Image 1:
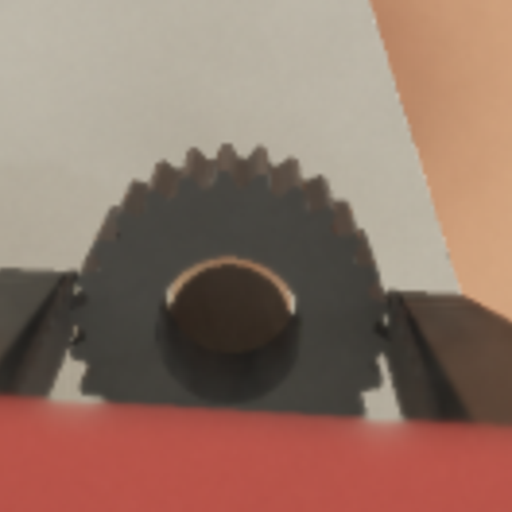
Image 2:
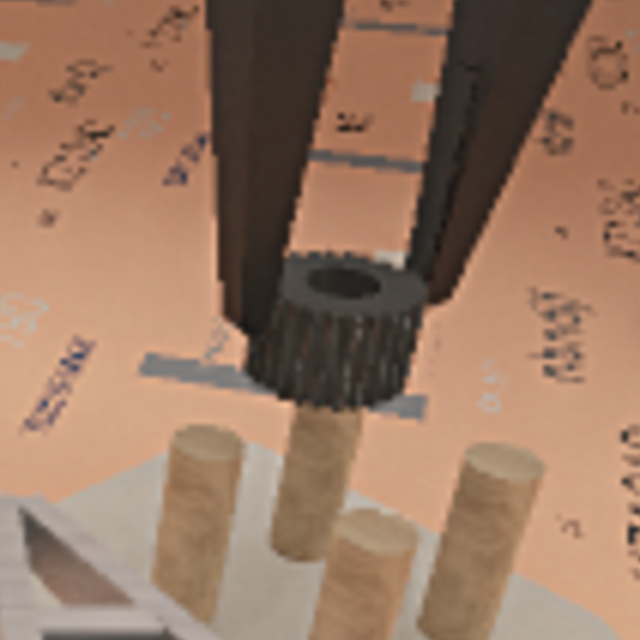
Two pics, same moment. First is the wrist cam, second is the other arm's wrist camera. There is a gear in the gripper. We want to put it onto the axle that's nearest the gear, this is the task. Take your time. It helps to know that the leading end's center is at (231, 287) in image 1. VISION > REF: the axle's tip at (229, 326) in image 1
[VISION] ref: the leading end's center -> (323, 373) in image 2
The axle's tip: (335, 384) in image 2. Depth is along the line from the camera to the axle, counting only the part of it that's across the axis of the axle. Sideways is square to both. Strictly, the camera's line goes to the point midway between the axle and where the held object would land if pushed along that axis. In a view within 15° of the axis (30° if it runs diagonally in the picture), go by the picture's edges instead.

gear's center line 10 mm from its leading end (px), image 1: (230, 311)
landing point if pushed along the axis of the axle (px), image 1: (231, 287)
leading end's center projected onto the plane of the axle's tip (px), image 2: (323, 374)
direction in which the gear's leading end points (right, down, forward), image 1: [0.05, -0.02, 1.00]
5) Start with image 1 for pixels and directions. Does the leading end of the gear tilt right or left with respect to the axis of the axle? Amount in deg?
0.0°
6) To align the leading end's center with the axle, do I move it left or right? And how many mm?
0.2 mm left
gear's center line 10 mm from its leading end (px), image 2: (334, 322)
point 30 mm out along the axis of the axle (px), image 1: (224, 416)
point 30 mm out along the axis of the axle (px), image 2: (370, 221)
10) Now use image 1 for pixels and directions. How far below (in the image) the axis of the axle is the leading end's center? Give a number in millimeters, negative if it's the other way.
-3.8
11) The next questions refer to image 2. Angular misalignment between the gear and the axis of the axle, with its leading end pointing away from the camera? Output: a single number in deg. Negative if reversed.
0.0
